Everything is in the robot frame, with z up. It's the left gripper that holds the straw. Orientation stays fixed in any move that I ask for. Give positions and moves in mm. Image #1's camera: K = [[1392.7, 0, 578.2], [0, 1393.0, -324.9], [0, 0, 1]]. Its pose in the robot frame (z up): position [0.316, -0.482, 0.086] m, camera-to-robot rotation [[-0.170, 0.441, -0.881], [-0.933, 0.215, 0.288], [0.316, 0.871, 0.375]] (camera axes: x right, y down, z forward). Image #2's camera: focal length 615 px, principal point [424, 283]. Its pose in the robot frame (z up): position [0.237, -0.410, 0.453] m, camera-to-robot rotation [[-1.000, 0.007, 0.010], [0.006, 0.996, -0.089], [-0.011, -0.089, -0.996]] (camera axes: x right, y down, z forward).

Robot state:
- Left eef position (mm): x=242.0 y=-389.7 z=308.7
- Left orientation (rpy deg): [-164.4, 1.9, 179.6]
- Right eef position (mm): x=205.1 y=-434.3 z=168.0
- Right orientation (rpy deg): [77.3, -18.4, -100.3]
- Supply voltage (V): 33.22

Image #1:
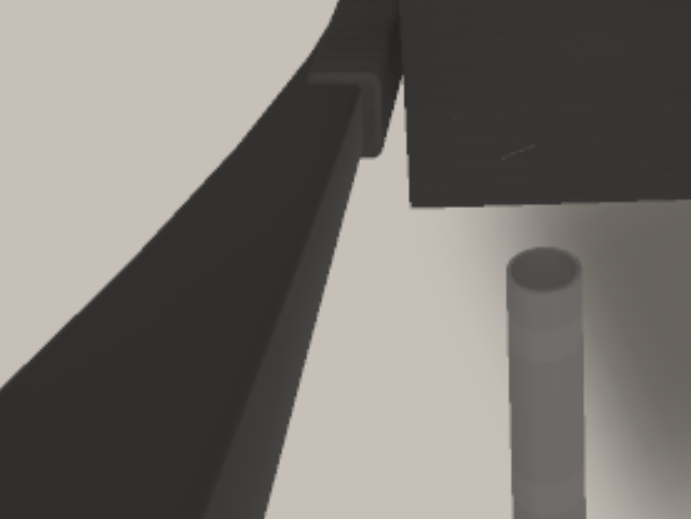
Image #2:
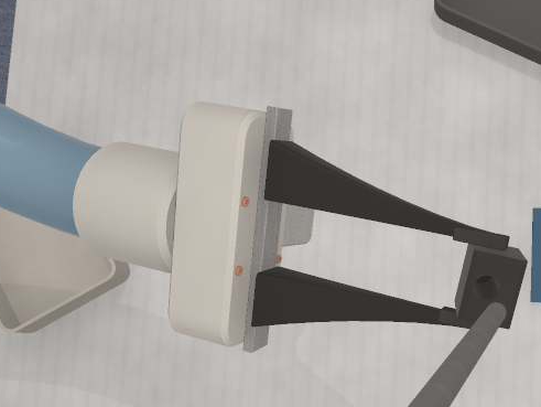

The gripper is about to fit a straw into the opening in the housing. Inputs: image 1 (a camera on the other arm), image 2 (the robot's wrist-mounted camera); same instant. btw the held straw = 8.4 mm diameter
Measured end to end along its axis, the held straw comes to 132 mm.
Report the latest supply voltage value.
33.22 V
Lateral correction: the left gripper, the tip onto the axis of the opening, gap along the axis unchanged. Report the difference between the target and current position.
x=2.0 y=-4.4 z=1.6
